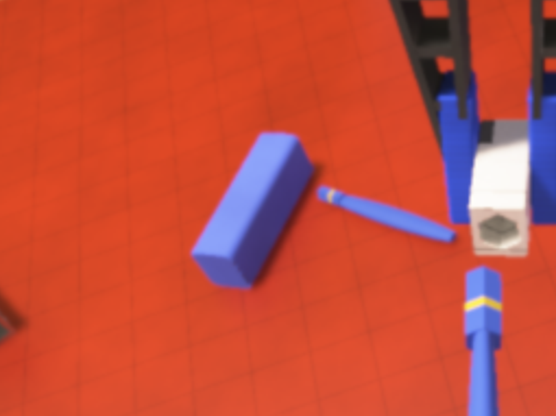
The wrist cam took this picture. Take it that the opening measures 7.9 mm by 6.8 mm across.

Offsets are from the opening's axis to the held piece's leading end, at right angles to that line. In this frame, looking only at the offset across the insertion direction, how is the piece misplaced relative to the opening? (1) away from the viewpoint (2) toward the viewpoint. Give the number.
1
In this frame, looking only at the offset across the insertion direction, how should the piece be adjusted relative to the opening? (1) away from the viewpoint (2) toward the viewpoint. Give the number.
2
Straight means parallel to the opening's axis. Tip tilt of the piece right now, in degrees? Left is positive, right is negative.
+4.3°
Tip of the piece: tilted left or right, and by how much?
Left by 4.3°
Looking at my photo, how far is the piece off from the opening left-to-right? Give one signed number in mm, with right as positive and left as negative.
-1.9 mm
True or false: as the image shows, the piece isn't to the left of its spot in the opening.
False
